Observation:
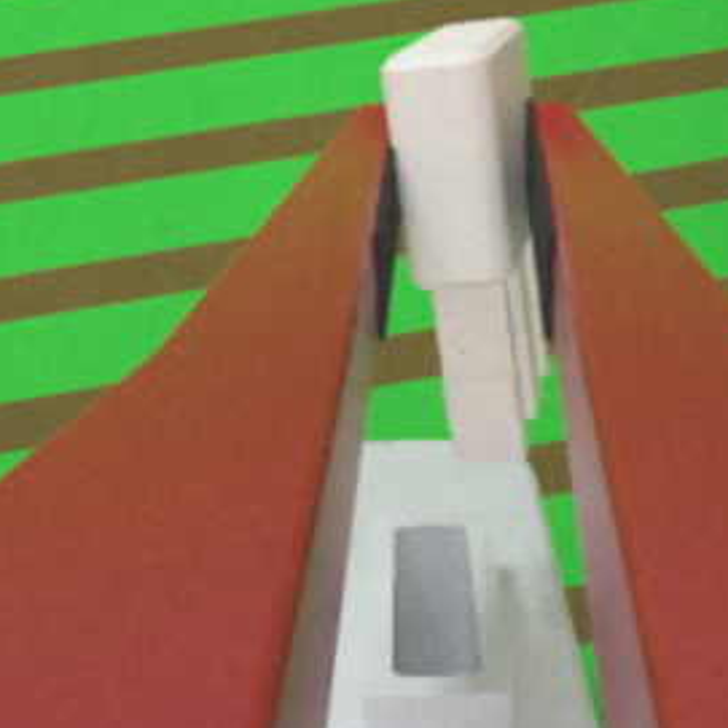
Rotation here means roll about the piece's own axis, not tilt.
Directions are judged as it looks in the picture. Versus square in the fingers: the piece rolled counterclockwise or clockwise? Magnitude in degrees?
9° clockwise

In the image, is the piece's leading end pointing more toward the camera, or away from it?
away
